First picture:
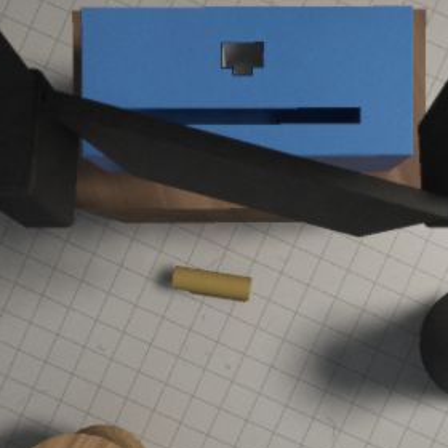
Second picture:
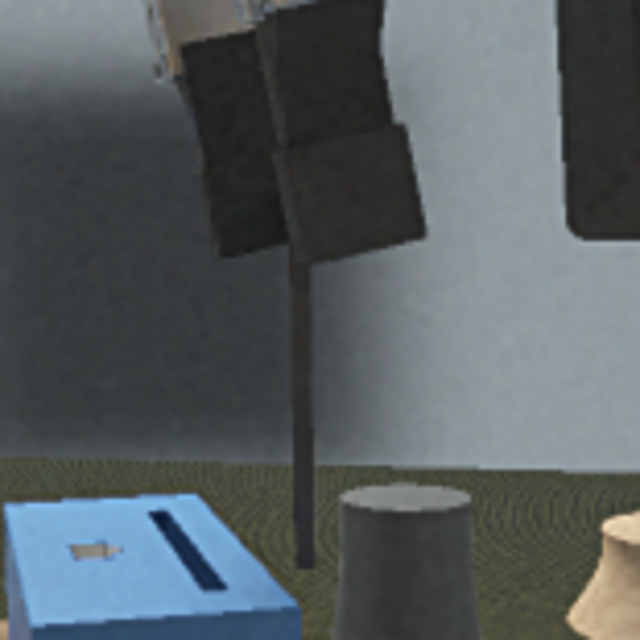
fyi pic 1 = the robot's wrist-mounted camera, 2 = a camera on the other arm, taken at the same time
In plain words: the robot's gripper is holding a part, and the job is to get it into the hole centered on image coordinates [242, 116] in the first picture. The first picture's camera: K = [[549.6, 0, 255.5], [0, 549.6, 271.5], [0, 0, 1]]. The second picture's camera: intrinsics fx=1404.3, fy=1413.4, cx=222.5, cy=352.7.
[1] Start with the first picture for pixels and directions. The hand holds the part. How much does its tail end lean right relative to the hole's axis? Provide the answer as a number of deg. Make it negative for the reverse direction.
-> 1
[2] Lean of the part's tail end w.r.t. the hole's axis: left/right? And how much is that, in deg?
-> 1° right
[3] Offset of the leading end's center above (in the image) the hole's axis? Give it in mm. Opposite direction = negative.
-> -25.1
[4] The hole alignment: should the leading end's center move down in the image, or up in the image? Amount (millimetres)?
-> 25.1 mm up
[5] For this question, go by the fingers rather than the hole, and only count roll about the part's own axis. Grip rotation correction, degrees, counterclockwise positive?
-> +15°
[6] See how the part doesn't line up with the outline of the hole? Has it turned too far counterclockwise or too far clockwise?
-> clockwise
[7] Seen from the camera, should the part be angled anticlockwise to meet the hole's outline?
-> Yes
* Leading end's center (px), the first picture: [248, 201]
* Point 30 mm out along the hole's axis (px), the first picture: [238, 82]
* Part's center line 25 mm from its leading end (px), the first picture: [248, 190]
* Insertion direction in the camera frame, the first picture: [0.01, -0.02, 1.00]
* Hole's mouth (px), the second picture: [182, 545]
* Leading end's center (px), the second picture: [306, 531]
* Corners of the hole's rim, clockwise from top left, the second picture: [145, 510], [167, 509], [230, 590], [202, 592]
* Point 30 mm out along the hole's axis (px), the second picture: [179, 390]
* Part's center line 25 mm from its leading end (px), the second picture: [304, 404]
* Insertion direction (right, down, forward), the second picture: [0.02, 1.00, 0.09]
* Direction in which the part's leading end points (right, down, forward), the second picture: [0.02, 1.00, 0.07]
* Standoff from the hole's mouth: 1.0 mm
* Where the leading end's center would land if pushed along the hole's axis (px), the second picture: [306, 536]
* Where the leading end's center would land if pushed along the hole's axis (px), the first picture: [248, 201]
